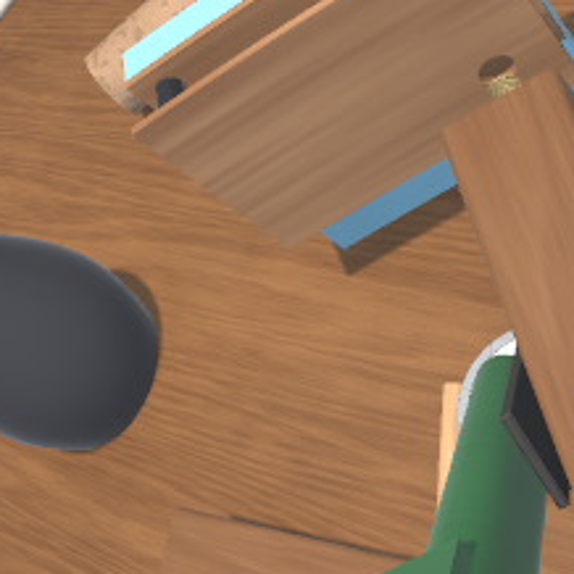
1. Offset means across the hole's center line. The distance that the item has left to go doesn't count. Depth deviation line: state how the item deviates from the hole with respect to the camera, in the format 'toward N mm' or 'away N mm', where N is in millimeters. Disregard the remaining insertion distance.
toward 1 mm
